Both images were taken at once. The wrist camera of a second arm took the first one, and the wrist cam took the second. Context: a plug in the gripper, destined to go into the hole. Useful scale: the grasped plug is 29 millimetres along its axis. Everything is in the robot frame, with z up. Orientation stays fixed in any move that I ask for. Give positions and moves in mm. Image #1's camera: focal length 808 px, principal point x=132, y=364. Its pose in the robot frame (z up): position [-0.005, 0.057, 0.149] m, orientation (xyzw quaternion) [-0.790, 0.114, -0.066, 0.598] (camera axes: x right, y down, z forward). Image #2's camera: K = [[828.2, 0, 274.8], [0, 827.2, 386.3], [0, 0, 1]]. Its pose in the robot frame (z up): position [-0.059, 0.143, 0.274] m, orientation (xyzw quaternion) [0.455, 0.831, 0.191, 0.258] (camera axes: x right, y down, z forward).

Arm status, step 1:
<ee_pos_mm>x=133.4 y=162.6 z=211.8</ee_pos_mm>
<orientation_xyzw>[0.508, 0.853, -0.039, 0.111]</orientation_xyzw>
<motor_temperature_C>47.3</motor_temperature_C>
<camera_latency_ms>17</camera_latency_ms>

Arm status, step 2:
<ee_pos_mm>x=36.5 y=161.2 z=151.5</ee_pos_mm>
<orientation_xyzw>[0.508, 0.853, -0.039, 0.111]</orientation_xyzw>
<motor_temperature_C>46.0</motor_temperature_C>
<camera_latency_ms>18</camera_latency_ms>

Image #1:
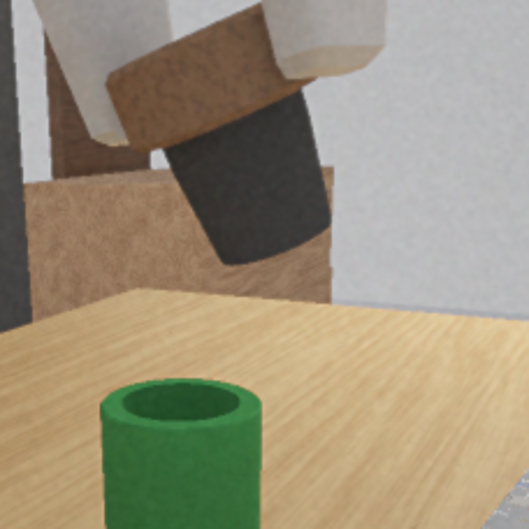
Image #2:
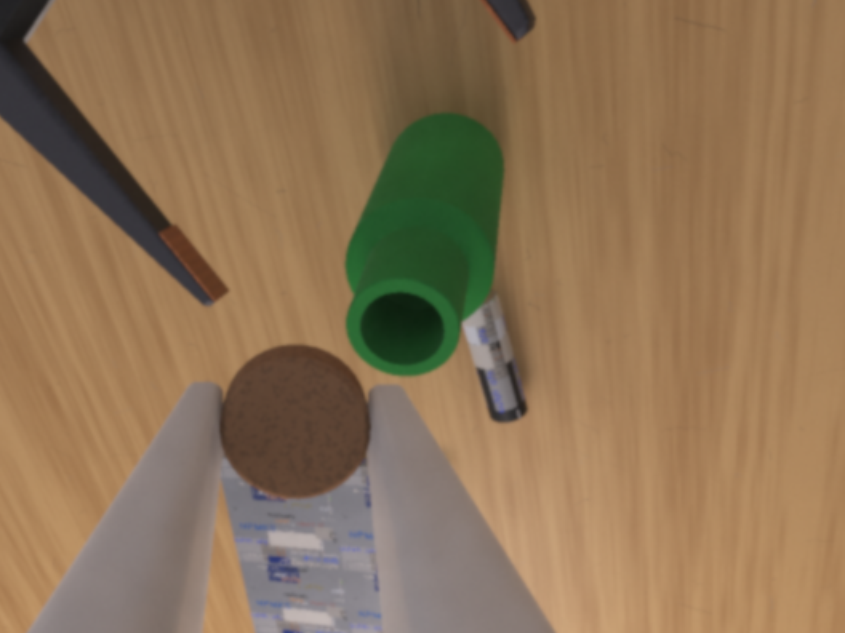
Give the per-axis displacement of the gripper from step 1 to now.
x=-96.9 y=-1.4 z=-60.3
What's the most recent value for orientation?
[0.508, 0.853, -0.039, 0.111]
